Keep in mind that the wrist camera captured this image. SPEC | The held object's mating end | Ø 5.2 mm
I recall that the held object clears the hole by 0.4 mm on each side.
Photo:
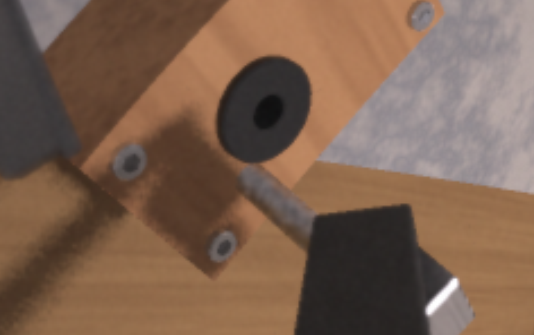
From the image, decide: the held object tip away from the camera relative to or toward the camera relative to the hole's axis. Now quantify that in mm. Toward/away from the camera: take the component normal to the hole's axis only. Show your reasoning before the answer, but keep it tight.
Tip at (248, 176), hole at (269, 112)
Gap along the axis ≈ 10.4 mm
Pushed straight in, it lands at (208, 150)
Its miss has a component of 31.8 px toward the camera
Scale that way ≈ 4.51 px/mm
Offset = 31.8 / 4.51 = 7.1 mm
Answer: Toward, 7.1 mm
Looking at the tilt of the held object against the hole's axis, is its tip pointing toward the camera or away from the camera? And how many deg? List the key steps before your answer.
Tip at (248, 176)
10 mm back along its center line: (290, 214)
If it were straight, that would be at (290, 205)
The difference has a component of 5.9 px away from the camera
At about 4.59 px/mm, that's 5.9 / 4.59 = 1.3 mm
Its tail end leans asin(1.3 / 10) = 7° that way, so its tip points toward the camera
Answer: Toward, 7 deg
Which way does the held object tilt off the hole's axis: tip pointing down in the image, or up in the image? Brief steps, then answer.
Tip at (248, 176)
10 mm back along its center line: (290, 214)
If it were straight, that would be at (290, 205)
The difference has a component of 8.5 px down in the image
At about 7.09 px/mm, that's 8.5 / 7.09 = 1.2 mm
Its tail end leans asin(1.2 / 10) = 7° that way, so its tip points up in the image
Answer: Up
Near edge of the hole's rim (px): (258, 105)
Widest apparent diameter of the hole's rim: 37 px
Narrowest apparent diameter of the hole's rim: 26 px
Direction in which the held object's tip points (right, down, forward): [-0.70, -0.62, 0.35]
